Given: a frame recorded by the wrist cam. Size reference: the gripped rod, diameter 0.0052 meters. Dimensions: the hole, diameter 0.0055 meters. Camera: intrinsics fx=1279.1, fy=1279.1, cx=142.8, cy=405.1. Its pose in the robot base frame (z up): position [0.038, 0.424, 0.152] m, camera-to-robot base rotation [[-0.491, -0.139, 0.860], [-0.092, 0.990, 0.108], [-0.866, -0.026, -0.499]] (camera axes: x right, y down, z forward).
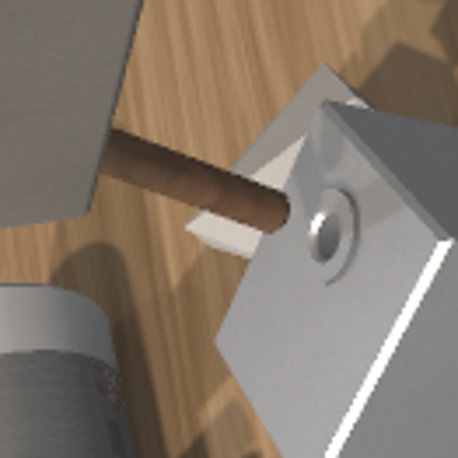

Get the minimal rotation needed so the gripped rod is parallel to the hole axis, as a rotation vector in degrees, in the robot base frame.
[-9, 2, 1]
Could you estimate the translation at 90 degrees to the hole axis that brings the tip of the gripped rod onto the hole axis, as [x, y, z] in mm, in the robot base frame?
[-1.3, 1.7, 0.1]
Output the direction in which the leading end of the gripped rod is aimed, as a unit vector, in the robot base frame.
[-0.03, 0.19, -0.98]
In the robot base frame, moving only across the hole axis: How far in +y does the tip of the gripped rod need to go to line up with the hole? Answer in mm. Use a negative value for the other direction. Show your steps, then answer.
Move down in the image ≈ 1.6 mm, along [0.08, 1.00, 0.03]
Move away from the camera ≈ -1.5 mm, along [1.00, -0.07, -0.06]
y: 1.6 × 1.0 + -1.5 × -0.07 = 1.7 mm
Answer: +1.7
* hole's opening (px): [324, 235]
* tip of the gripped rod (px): [281, 215]
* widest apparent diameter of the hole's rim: 46 px
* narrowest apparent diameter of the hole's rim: 25 px
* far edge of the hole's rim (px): [312, 233]
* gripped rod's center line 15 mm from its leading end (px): [177, 176]
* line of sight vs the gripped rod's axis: 58 degrees
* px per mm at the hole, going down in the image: 8.4
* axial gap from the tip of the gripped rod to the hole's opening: 5.6 mm
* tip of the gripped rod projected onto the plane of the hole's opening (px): [320, 221]
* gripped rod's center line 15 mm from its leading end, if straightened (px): [170, 196]
